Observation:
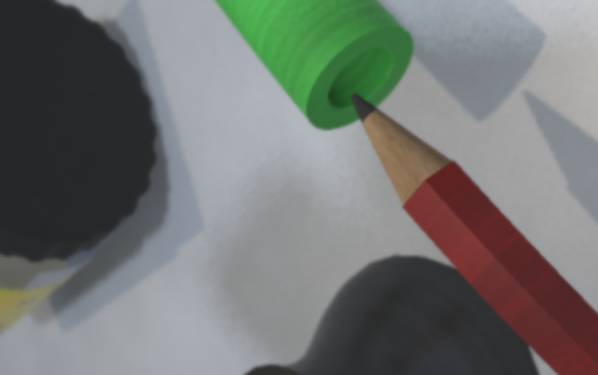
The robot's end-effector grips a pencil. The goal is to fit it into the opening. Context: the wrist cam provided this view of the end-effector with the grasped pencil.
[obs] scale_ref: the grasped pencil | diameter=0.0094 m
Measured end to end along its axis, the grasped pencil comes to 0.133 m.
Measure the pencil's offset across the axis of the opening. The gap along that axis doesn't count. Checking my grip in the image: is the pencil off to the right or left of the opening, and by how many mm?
Left, 2.1 mm

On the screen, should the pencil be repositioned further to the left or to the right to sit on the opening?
It should be repositioned further to the right.

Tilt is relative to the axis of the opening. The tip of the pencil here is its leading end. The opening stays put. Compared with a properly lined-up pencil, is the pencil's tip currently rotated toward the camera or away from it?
The tip is rotated 8° toward the camera.

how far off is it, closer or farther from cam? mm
closer, 2.8 mm

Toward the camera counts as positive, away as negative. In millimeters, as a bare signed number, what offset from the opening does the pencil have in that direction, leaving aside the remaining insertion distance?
2.8

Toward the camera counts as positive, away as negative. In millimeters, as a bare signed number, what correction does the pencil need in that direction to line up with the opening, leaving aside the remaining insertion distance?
-2.8
